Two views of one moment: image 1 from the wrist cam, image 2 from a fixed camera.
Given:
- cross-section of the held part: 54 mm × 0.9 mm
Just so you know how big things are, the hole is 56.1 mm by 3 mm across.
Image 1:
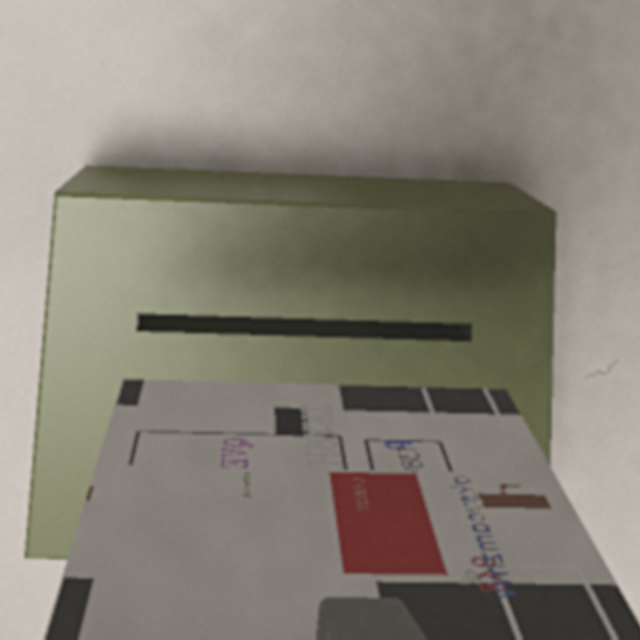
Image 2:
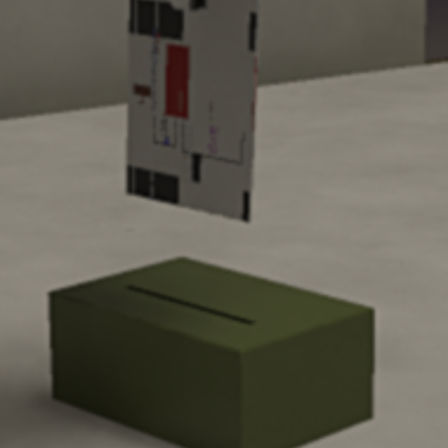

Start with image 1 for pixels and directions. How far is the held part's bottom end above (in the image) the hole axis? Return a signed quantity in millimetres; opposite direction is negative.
-0.2
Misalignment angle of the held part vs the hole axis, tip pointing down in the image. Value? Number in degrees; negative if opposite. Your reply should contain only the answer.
-4
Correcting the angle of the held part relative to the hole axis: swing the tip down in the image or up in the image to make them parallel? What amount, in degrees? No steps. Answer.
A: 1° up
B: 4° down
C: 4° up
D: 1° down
B
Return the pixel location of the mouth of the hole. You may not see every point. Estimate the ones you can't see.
(306, 327)
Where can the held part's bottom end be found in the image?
(316, 386)
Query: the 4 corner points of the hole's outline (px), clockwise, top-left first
(137, 312), (472, 323), (471, 342), (136, 332)
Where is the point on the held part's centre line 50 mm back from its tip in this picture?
(345, 590)
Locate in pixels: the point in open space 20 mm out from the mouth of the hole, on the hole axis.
(312, 363)
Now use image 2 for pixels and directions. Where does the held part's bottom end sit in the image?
(186, 208)
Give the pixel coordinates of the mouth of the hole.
(187, 304)
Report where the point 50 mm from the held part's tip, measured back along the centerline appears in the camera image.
(191, 39)
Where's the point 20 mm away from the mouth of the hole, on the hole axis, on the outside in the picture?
(186, 240)
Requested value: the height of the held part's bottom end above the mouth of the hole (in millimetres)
30.1 mm
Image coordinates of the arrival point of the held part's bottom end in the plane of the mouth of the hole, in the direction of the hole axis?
(188, 304)
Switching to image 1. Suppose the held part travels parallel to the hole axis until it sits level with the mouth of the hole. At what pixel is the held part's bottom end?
(306, 328)
